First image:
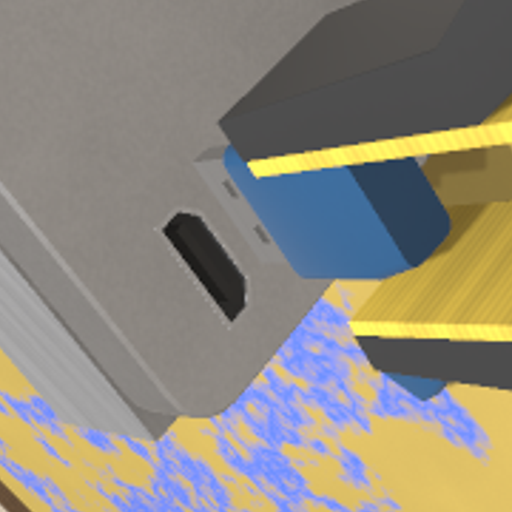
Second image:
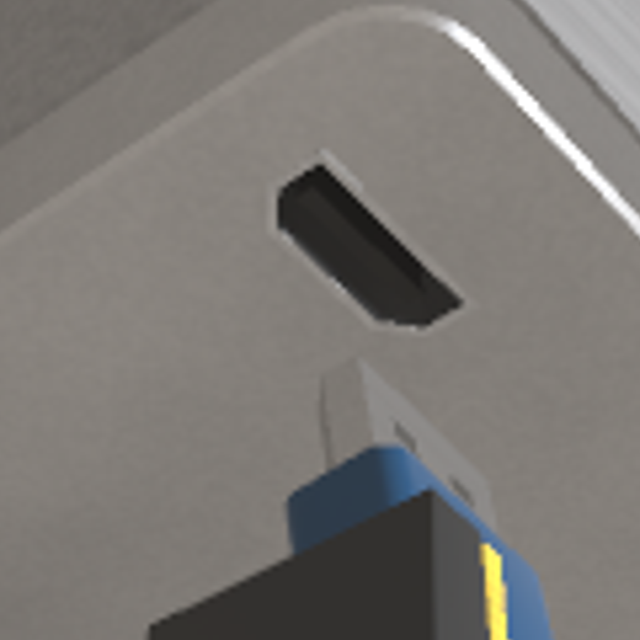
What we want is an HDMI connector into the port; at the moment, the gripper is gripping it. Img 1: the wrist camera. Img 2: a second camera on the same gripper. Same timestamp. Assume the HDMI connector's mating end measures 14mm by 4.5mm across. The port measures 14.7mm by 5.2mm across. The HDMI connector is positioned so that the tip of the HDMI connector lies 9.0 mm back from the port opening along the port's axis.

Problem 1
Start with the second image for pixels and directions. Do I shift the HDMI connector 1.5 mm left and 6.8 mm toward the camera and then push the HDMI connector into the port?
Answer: Not yet. Tilt the HDMI connector's back end 5.4 degrees left, pivoting on its leading end. Roll it 2.6 degrees counterclockwise, as seen from its back end. Then make that move, and slide it straight in.
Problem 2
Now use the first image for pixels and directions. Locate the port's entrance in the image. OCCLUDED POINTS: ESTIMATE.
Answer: x=210, y=262
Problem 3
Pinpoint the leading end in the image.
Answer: x=239, y=200
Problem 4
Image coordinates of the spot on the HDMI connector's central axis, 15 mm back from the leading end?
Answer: x=316, y=195
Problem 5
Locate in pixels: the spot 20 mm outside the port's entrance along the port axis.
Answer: x=320, y=258
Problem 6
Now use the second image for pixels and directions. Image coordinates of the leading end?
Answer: x=393, y=433
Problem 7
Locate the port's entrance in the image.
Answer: x=361, y=255
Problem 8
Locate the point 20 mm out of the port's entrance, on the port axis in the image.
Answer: x=371, y=489
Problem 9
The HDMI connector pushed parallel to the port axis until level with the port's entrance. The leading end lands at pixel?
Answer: x=388, y=334
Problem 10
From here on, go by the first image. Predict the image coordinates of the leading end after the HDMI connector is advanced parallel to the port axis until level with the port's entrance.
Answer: x=193, y=206
